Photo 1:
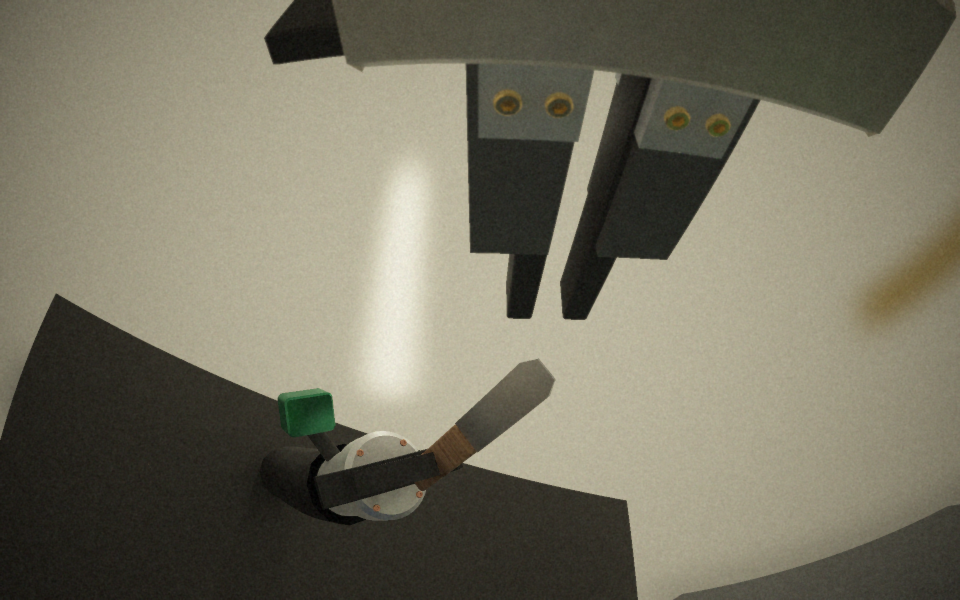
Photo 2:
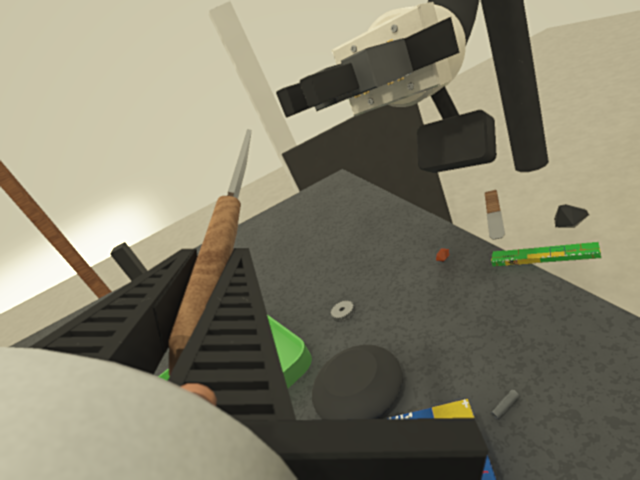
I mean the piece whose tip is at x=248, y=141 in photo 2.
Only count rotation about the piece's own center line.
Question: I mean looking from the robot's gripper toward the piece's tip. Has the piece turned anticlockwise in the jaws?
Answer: no
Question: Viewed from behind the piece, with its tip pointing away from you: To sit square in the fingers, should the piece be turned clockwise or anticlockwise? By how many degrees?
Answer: 15° anticlockwise
